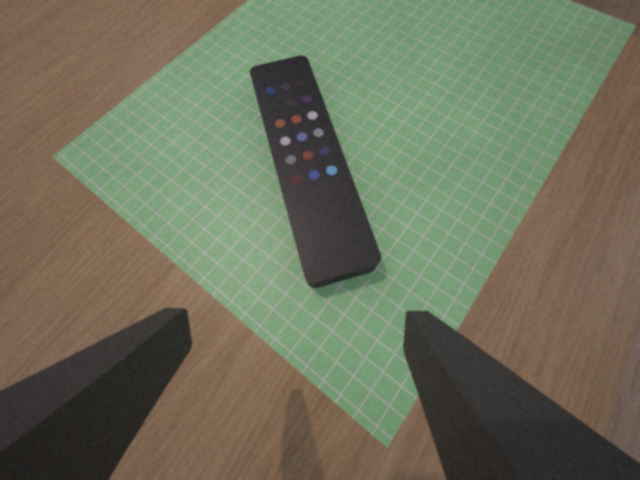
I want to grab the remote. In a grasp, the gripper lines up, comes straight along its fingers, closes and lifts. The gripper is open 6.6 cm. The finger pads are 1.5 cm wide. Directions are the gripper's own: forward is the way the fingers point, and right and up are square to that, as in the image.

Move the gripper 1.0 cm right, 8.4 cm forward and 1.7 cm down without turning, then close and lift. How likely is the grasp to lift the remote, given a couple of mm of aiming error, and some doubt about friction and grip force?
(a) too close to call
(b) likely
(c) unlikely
a
